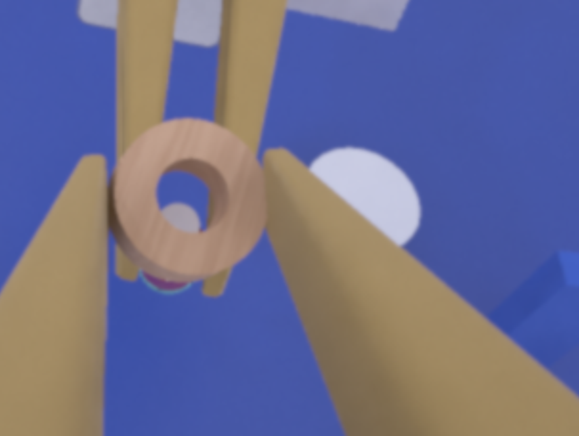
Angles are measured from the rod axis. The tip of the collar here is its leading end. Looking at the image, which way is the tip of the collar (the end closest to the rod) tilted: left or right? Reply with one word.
left

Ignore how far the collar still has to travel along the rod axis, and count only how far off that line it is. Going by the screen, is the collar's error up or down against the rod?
The error is up on the screen.

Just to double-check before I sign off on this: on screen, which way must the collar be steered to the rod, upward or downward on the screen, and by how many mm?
Downward, 2.3 mm
